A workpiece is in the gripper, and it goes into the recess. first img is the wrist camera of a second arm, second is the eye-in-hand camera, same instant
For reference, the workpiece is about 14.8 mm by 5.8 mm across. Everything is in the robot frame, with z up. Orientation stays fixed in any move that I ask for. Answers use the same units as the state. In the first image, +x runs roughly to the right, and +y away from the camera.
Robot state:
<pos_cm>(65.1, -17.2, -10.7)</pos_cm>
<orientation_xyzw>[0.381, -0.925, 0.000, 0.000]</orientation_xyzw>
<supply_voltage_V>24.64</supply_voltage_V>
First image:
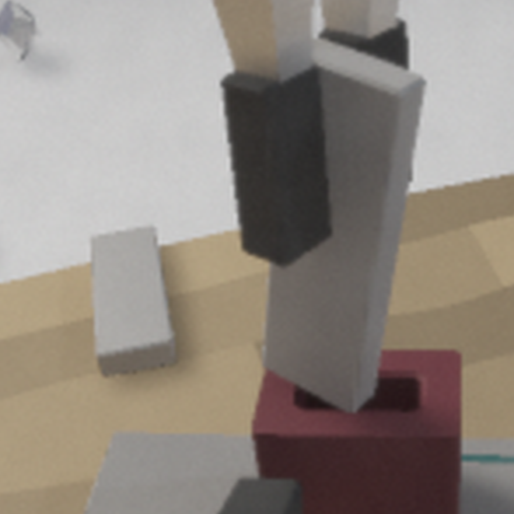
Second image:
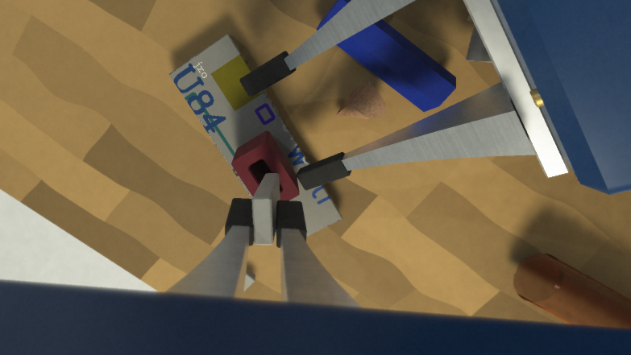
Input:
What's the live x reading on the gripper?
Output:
65.1

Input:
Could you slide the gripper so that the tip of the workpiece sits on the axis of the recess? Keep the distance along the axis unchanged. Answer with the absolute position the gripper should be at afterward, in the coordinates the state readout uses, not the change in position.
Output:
(65.6, -17.3, -10.7)
